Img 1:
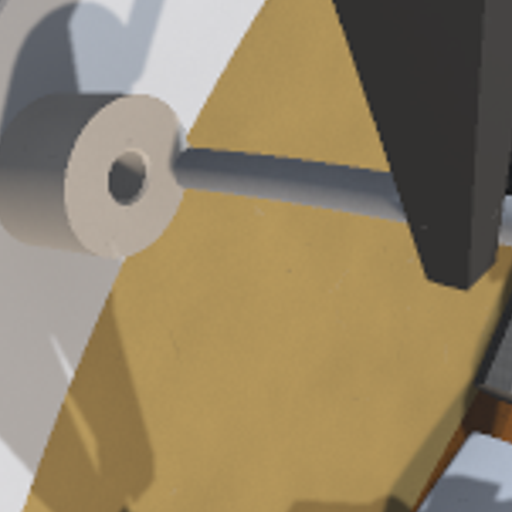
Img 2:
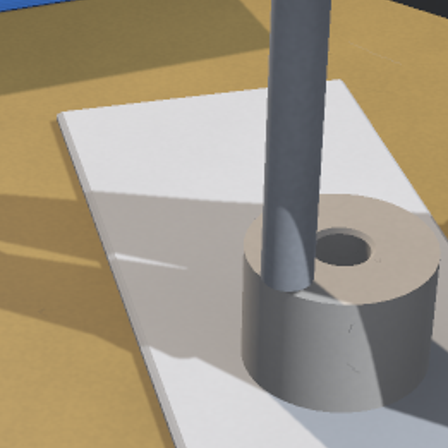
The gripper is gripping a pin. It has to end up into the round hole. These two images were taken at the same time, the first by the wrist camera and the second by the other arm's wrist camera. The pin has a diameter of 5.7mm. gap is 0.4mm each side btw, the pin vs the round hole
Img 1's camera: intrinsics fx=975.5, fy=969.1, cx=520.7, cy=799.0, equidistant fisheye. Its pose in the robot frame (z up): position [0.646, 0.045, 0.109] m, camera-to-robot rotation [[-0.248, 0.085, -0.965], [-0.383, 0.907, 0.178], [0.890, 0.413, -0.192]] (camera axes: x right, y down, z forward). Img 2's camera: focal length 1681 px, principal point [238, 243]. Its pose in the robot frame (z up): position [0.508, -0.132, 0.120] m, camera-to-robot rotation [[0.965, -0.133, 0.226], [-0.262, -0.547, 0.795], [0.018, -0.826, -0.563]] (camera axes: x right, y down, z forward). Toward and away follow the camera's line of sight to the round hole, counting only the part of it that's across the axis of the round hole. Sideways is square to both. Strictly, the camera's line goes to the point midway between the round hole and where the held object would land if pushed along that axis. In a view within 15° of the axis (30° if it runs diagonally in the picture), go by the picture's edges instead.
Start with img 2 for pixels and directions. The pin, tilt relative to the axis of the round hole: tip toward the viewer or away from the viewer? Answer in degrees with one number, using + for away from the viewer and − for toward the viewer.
1
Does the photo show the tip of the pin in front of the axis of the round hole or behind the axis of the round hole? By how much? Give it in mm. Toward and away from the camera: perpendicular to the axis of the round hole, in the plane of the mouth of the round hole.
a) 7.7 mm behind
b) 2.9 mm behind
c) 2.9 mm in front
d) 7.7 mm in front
d
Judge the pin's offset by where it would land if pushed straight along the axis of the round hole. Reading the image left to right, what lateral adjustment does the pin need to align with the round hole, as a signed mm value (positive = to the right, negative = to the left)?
+5.7 mm
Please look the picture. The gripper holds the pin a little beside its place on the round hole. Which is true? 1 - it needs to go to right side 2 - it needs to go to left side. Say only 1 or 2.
1
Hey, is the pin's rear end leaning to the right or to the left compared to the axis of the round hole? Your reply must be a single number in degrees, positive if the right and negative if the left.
0
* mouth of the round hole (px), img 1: [130, 176]
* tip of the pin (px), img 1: [189, 167]
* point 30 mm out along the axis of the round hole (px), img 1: [327, 205]
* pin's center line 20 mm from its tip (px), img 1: [314, 183]
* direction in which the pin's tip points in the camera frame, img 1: [-0.89, -0.40, 0.20]
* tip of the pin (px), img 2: [287, 275]
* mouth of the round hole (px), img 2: [341, 246]
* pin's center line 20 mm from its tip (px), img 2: [295, 111]
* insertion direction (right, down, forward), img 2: [-0.02, 0.83, 0.56]
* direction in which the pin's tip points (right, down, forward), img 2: [-0.02, 0.82, 0.57]
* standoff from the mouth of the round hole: 1.2 mm
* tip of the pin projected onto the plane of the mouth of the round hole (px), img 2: [286, 284]
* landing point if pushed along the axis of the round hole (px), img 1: [182, 167]
